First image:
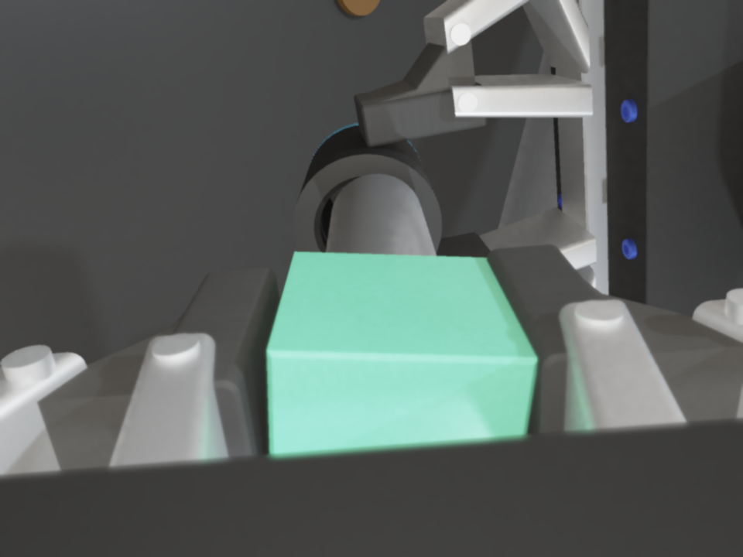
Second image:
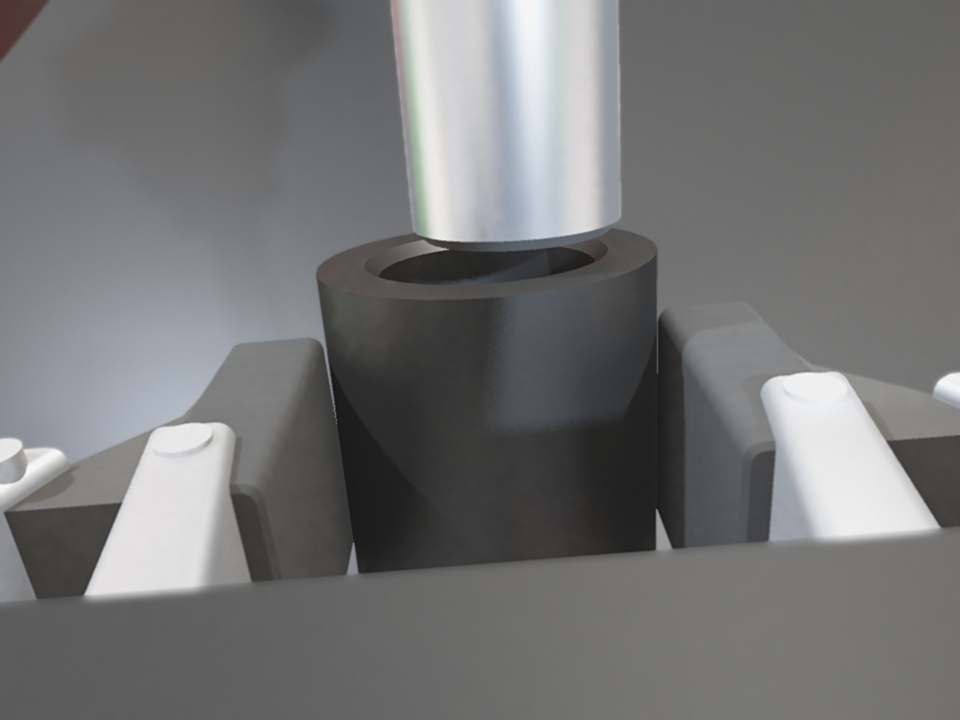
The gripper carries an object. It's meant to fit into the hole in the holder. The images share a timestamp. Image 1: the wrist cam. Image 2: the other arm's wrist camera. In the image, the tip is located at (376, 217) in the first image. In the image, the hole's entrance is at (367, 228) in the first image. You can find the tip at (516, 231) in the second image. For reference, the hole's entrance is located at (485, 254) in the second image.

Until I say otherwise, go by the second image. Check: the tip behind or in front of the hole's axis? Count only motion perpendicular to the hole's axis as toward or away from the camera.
in front
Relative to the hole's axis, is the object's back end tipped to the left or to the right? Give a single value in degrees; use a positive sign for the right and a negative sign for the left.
0.0
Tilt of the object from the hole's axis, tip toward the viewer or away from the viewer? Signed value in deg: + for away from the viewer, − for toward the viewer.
0.0
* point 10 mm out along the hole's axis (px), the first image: (368, 242)
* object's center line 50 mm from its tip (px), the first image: (384, 309)
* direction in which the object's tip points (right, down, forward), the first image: [-0.02, -0.39, 0.92]
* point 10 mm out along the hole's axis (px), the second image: (478, 157)
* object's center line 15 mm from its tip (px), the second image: (508, 76)
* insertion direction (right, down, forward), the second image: [0.07, 0.94, 0.33]
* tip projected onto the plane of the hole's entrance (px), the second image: (518, 257)
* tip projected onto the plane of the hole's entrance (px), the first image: (376, 213)
